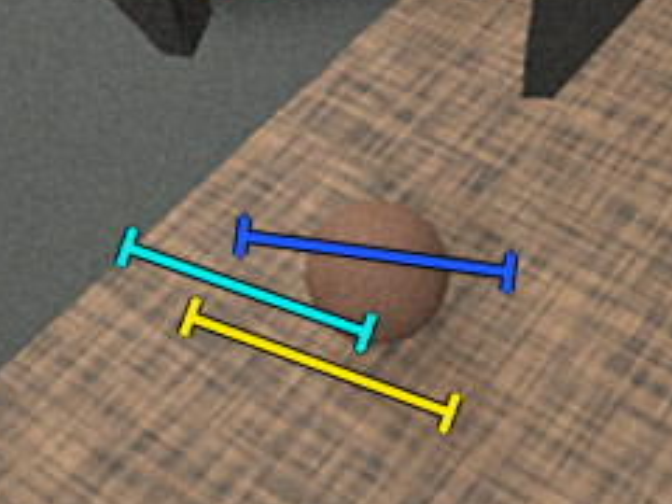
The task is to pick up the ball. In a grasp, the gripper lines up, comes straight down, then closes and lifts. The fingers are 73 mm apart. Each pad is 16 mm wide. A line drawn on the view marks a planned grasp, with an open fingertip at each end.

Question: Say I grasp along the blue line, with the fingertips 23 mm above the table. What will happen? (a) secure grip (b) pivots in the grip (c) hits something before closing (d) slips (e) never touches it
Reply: a
